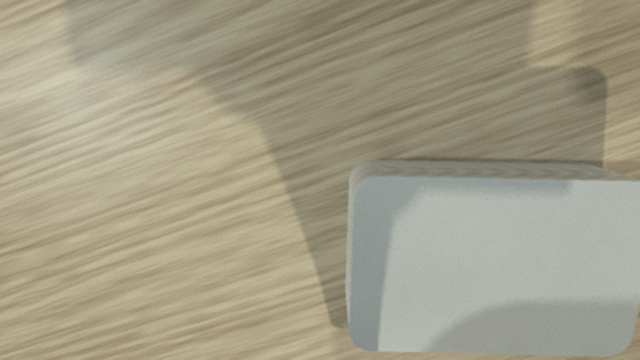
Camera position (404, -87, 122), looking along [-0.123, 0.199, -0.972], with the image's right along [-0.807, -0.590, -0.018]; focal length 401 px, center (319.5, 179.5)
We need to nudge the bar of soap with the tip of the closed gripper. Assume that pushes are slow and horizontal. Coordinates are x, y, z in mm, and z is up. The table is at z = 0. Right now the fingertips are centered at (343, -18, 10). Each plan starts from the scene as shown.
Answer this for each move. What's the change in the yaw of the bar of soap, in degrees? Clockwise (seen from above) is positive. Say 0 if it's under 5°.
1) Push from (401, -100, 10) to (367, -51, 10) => -28
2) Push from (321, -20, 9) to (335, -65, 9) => 0
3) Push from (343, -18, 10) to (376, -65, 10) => 38
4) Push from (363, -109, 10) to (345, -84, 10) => 0
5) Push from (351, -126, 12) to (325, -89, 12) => 21
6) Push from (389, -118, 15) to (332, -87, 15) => 19
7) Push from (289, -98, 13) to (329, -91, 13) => -12
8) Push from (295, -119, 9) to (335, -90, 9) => -12
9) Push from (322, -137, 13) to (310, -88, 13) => 25
